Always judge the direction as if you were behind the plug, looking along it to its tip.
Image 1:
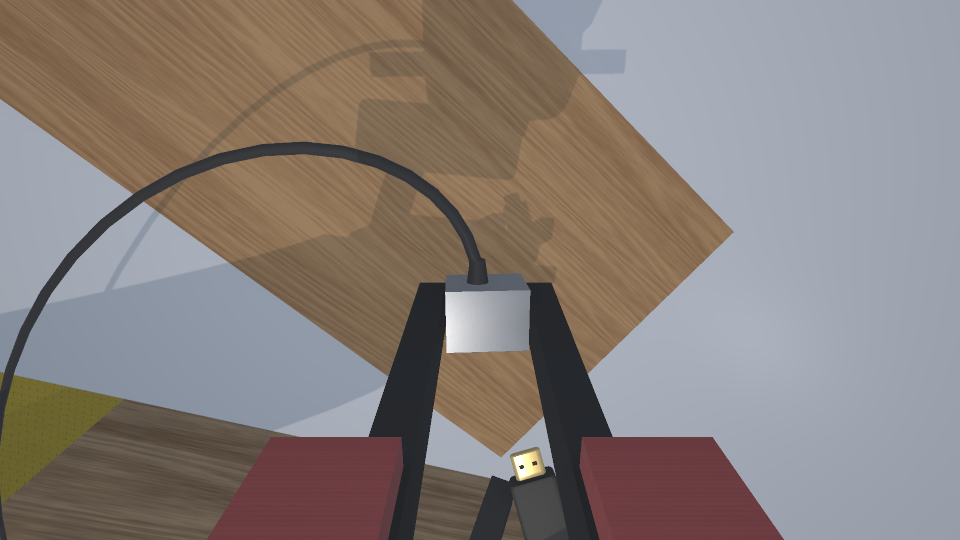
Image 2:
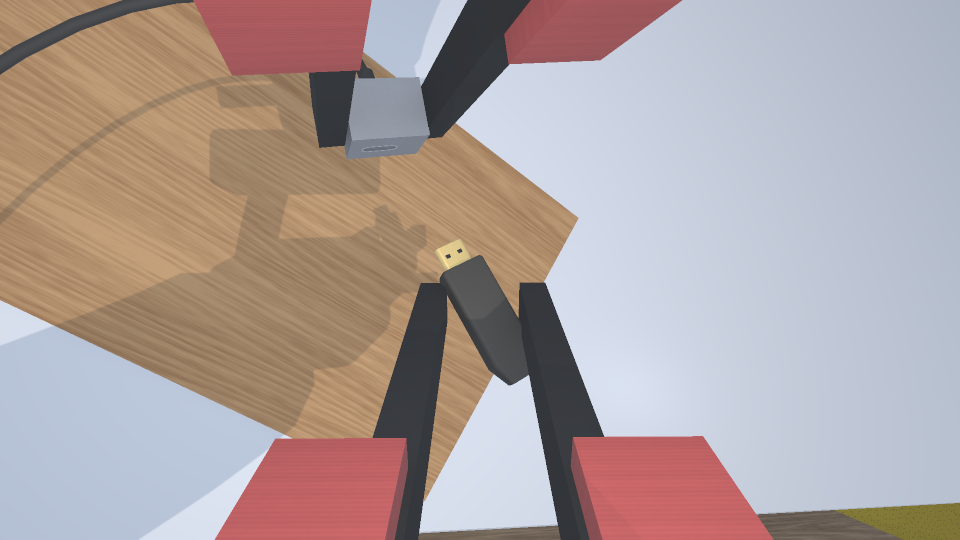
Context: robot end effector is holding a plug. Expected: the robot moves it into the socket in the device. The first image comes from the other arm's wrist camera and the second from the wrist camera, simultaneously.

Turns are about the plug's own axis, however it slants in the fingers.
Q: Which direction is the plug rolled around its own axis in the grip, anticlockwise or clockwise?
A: Clockwise
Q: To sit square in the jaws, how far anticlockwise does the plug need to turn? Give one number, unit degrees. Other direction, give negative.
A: +16
